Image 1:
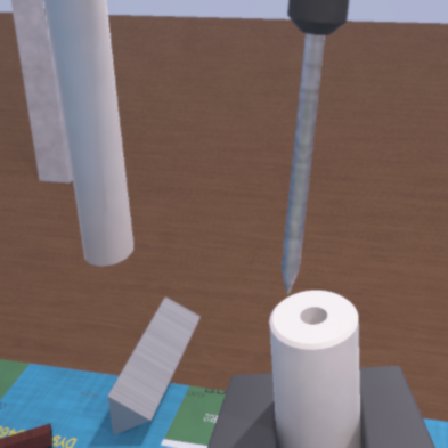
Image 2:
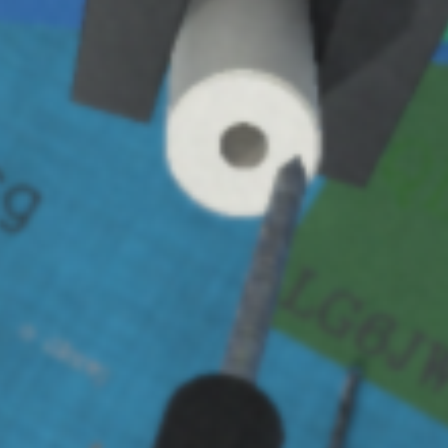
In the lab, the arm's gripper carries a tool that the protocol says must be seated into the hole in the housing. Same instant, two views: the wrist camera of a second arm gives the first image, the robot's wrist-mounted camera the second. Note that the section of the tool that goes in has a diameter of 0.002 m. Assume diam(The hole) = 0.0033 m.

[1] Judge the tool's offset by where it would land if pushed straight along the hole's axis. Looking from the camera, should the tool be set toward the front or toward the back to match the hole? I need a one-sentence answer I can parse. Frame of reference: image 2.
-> It should be set toward the back.

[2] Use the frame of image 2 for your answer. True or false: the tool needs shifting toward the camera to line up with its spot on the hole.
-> False

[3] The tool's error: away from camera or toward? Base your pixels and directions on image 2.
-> Toward the camera.

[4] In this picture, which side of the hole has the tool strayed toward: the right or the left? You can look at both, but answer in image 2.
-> It has strayed toward the right.

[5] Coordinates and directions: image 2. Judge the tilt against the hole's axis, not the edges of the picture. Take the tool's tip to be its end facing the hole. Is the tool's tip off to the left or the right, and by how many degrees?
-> The right, 8.8°

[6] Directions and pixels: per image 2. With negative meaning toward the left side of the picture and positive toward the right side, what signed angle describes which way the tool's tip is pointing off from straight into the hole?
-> +8.8°

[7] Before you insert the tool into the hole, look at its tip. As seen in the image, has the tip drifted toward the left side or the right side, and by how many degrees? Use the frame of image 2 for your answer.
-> The right side, 8.8 degrees
